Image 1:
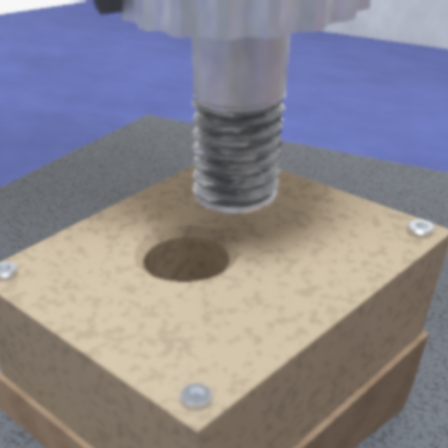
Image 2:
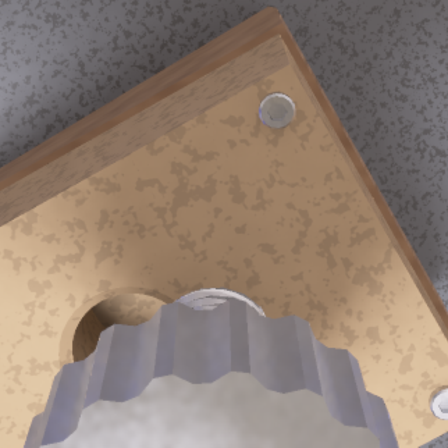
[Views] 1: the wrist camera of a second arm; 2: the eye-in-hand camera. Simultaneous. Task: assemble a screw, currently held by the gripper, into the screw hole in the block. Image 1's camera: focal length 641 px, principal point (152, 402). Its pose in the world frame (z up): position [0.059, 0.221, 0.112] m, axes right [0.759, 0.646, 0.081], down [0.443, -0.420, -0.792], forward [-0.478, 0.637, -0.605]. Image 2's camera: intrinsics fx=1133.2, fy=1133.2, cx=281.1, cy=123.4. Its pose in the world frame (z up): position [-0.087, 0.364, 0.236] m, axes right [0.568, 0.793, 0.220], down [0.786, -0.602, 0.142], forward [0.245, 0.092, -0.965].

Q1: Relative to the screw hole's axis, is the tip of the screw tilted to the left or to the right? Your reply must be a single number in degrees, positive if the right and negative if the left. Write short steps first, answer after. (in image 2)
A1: Tip at (213, 341)
30 mm back along its center line: (212, 434)
If it were straight, that would be at (212, 434)
The difference has a component of 0.0 px to the left
At about 7.29 px/mm, that's 0.0 / 7.29 = 0.0 mm
Its rear end leans asin(0.0 / 30) = 0° that way
Final answer: 0
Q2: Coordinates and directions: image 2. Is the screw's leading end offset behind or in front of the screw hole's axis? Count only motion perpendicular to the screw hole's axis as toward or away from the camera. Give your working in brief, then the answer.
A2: Image 2: tip at (213, 341), screw hole at (131, 354)
Image 1: tip at (235, 195), screw hole at (186, 252)
Let g be the gap along the axis, d the offset away from image 2's camera, and s the offset to the right in image 2
s ≈ 13.4 mm
In image 2 it looks -3.9 mm out along the axis: 0.43 g + 0.9 d - 0.07 s = -3.9
In image 1 it looks 12.8 mm out along the axis: 0.85 g - 0.52 d + 0.09 s = 12.8
Solving: g = 9.0 mm, d = -7.6 mm
Final answer: in front
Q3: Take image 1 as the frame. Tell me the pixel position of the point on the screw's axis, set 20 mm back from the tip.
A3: (238, 107)
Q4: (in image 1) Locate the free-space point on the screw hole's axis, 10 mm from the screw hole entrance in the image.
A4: (185, 213)
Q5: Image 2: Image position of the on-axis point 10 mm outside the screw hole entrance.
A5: (126, 381)
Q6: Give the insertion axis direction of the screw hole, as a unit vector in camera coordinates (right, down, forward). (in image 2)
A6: [-0.06, -0.24, 0.97]
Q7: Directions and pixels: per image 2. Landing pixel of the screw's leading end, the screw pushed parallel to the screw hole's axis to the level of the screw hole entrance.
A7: (213, 319)
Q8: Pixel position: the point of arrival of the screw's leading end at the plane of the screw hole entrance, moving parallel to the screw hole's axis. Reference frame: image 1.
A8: (233, 229)
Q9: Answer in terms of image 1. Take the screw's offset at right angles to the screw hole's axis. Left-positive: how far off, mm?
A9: -11.4 mm
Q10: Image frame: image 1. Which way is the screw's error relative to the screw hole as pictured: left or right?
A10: Right
